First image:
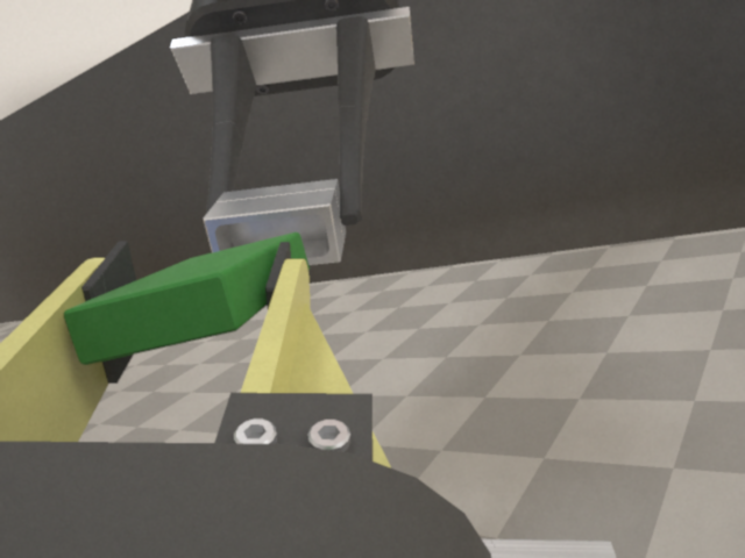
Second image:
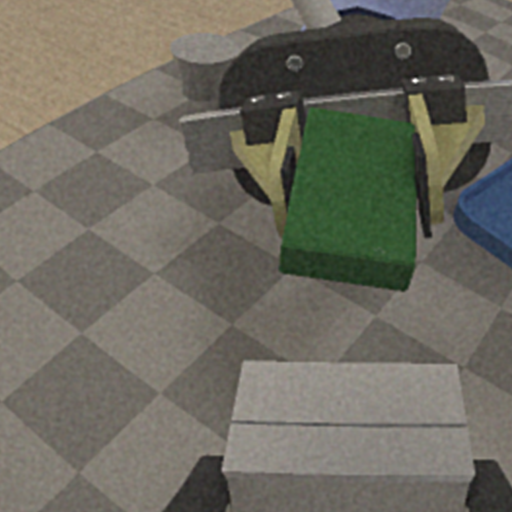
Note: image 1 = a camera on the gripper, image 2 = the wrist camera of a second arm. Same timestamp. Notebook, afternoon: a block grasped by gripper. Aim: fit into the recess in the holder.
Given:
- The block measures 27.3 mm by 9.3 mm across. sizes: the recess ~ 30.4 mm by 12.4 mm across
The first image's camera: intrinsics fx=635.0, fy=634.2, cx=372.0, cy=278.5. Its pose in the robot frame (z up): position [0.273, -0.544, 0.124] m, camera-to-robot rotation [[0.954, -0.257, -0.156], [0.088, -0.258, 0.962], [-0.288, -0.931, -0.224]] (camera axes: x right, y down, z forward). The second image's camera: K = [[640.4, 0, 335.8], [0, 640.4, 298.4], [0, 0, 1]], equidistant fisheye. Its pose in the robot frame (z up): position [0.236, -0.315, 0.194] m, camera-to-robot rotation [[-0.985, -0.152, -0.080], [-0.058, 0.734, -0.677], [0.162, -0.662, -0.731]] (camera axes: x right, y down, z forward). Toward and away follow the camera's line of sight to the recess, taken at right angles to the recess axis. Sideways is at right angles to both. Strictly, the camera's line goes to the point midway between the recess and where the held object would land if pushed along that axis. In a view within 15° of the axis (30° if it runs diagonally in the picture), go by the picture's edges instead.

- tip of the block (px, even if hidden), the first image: (248, 264)
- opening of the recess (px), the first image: (272, 240)
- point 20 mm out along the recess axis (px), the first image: (258, 271)
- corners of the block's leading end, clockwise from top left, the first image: (190, 260), (298, 233), (308, 268), (201, 294)
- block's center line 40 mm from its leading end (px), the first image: (173, 307)
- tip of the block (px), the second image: (346, 270)
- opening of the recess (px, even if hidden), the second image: (349, 397)
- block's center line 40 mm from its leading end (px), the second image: (358, 148)
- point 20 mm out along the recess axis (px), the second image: (350, 324)
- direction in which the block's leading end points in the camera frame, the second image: [-0.09, 0.77, -0.63]
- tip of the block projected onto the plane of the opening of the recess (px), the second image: (343, 371)
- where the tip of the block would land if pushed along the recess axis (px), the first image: (271, 219)
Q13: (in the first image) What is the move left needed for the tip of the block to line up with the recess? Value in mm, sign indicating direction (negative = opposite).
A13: -2.7
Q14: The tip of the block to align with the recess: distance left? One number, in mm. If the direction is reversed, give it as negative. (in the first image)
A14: -2.7
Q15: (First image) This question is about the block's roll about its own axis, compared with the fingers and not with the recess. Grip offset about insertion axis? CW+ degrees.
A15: -15°
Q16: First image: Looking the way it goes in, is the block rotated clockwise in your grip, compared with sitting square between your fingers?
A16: No
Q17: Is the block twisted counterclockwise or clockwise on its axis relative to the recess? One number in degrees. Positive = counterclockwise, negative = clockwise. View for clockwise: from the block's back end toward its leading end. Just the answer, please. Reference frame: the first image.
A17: 8
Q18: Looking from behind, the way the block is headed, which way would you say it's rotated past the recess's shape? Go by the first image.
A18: Counterclockwise.
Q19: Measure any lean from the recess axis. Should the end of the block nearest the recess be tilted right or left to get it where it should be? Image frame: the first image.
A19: left
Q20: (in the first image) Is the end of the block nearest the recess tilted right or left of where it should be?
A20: right
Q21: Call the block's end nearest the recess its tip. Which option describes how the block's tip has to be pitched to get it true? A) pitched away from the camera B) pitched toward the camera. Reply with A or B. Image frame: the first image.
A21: B
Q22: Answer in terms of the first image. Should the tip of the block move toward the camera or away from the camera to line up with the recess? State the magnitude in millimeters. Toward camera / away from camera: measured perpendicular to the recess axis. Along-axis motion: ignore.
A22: away, 5.8 mm
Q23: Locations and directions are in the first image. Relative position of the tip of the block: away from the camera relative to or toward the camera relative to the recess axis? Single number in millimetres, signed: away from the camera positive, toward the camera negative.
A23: -5.8
